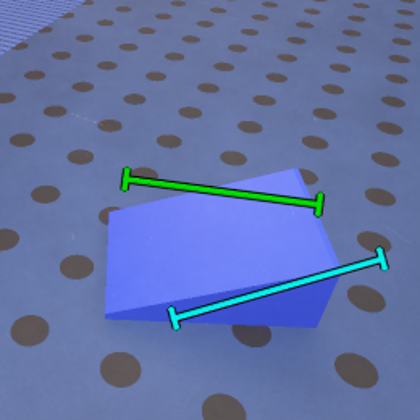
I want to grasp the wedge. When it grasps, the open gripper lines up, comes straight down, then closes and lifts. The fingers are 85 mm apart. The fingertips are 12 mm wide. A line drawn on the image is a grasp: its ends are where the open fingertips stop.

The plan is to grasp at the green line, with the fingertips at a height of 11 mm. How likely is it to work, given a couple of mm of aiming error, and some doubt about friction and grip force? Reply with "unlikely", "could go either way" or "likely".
unlikely
